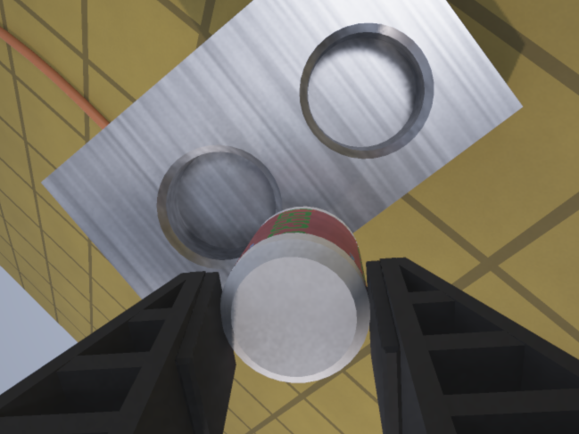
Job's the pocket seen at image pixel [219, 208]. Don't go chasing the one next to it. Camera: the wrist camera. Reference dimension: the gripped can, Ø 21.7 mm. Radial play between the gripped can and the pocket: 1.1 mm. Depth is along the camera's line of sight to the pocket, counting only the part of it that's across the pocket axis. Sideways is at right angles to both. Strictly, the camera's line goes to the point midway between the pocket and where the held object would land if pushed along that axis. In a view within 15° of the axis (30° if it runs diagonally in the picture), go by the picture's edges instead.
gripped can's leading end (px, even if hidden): (304, 258)
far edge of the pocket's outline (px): (198, 257)
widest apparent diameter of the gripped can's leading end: 89 px
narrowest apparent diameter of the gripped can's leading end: 85 px
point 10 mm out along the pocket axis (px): (209, 218)
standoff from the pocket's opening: 7.7 mm
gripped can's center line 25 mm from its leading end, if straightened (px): (300, 308)
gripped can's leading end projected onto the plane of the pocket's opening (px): (305, 247)
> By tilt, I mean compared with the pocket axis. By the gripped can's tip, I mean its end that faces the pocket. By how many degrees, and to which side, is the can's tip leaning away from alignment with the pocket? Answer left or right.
2 degrees, right
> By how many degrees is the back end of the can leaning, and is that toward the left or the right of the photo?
2°, toward the left.
